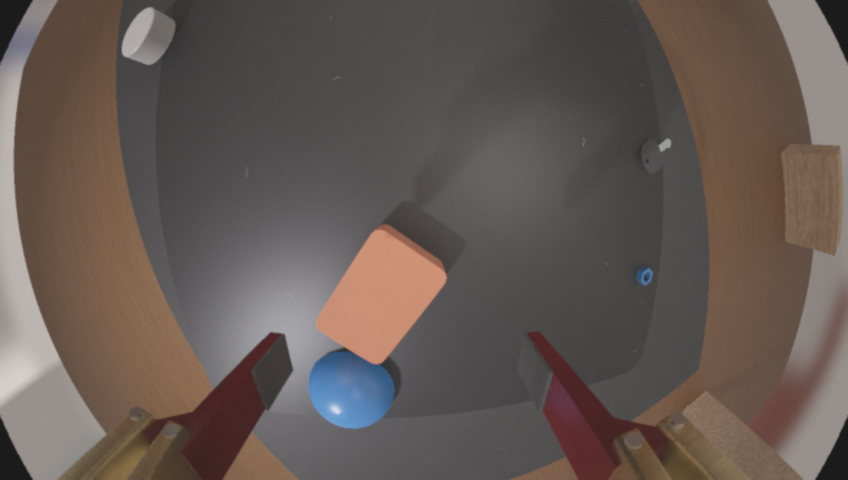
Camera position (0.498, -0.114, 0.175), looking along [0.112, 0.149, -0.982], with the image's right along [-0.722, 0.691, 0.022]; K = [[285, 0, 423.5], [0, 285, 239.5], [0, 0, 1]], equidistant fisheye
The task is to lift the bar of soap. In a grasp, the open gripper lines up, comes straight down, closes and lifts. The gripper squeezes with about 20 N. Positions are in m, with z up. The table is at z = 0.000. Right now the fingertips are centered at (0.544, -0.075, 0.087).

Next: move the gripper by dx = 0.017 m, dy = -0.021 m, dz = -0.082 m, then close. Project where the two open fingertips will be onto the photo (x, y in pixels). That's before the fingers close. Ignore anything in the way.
(300, 277) and (434, 278)

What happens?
A finger hits the bar of soap on the way in.

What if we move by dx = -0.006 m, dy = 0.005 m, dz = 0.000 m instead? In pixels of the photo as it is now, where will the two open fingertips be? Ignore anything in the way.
(307, 353) and (538, 349)

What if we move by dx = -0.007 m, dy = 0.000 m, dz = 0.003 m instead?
(295, 347) and (536, 344)

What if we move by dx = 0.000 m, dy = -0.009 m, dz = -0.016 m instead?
(288, 318) and (495, 319)

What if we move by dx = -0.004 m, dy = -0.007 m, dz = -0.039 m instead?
(314, 296) and (492, 294)
